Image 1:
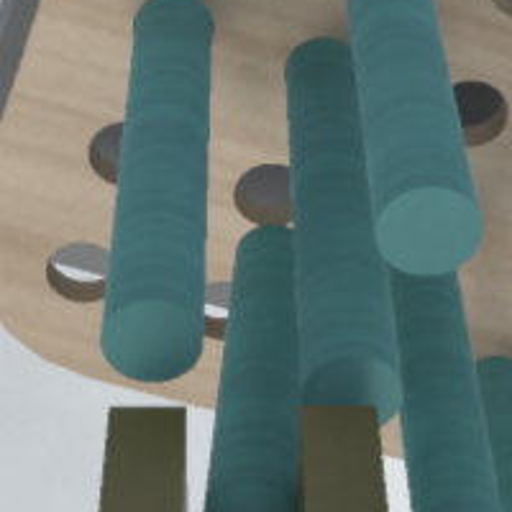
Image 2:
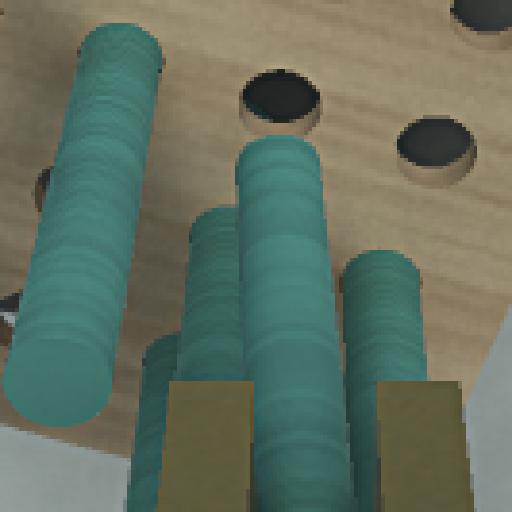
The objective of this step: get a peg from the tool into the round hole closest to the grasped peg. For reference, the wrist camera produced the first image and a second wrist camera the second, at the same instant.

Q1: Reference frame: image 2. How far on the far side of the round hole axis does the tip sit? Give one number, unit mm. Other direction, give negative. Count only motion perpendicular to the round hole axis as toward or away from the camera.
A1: 0
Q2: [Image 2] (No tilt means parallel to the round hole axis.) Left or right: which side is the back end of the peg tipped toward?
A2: Right
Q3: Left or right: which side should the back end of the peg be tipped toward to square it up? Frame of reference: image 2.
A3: Left
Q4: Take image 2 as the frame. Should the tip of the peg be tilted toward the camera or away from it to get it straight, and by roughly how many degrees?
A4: Away from the camera, 8°
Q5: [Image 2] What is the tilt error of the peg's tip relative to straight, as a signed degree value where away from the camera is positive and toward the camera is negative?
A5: -8°
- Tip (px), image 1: [273, 258]
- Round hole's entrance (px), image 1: [271, 195]
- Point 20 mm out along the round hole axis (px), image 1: [275, 328]
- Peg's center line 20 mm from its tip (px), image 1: [263, 380]
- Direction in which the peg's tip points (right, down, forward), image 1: [0.06, -0.30, 0.95]
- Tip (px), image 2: [278, 167]
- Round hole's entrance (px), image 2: [279, 106]
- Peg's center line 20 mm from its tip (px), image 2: [290, 340]
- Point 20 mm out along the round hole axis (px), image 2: [276, 234]
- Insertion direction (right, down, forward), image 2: [0.00, -0.37, 0.93]
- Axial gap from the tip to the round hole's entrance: 10 mm
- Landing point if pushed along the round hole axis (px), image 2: [279, 107]
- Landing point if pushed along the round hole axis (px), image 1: [271, 195]
